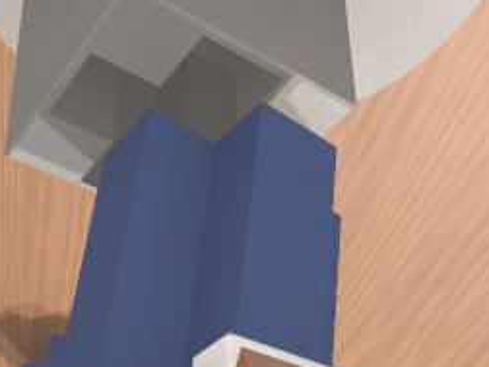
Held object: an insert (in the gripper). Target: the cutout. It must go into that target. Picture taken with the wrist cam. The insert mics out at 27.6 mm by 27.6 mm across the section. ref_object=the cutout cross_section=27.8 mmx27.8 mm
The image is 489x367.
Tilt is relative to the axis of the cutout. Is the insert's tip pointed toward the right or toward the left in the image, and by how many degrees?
Toward the right, 7°
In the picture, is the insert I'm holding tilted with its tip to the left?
No
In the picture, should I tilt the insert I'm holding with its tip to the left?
Yes
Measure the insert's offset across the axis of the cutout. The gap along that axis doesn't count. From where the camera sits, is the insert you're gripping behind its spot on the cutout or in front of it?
Behind
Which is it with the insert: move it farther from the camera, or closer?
Move it closer to the camera, 3.5 mm.
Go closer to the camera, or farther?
Closer.
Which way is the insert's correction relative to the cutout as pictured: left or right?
Left
